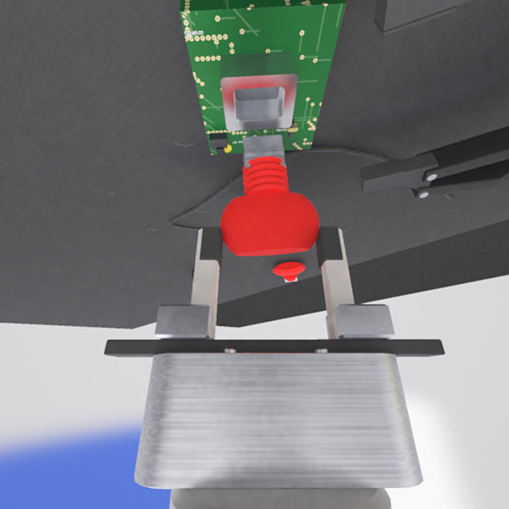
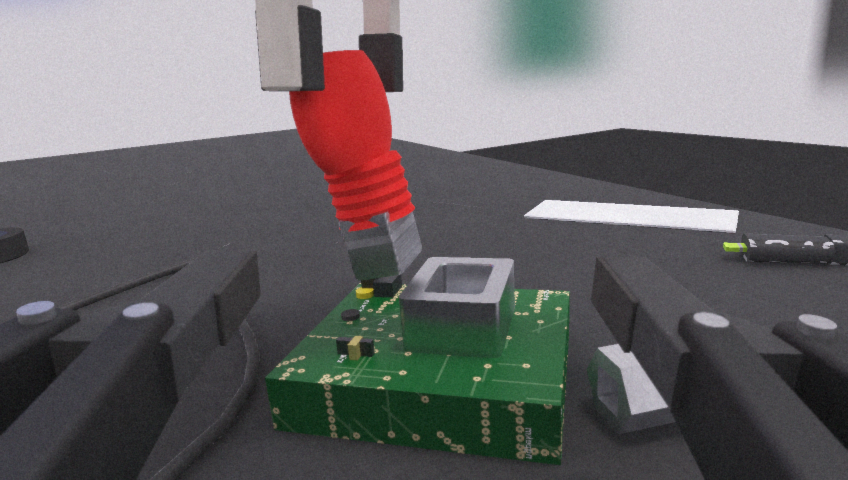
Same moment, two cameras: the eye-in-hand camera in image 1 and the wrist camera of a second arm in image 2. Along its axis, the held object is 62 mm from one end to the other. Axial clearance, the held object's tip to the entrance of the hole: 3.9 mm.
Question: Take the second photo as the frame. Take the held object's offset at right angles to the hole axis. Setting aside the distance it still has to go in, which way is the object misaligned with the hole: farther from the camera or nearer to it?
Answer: Farther

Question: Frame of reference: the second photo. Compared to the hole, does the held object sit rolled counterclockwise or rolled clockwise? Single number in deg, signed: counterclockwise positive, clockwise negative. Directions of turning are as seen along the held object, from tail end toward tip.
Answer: -0.9

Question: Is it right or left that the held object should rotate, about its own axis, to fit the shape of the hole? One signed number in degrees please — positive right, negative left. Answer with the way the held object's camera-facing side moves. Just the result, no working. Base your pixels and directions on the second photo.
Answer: +0.9

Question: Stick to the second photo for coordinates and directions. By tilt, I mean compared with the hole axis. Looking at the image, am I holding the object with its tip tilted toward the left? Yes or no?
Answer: No

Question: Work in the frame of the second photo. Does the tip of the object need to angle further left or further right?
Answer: Further left

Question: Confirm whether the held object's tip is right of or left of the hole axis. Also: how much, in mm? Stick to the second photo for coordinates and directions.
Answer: left, 20.3 mm

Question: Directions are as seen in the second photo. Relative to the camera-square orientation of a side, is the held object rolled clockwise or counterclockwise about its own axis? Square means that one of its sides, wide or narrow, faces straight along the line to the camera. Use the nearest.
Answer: clockwise

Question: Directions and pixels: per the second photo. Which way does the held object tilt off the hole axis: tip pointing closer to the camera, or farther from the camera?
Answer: closer

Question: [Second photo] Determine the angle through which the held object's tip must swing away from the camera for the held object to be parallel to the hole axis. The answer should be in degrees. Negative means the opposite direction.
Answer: +2.2
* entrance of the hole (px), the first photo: [259, 105]
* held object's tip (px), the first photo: [261, 144]
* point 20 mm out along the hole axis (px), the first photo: [262, 135]
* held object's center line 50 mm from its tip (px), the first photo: [270, 229]
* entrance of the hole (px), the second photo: [459, 277]
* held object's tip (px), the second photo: [390, 264]
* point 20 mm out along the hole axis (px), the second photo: [456, 212]
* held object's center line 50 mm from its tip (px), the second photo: [343, 100]
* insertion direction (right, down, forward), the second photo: [0.07, 0.95, 0.30]
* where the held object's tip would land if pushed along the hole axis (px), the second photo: [392, 276]
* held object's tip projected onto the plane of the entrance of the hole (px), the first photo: [261, 139]
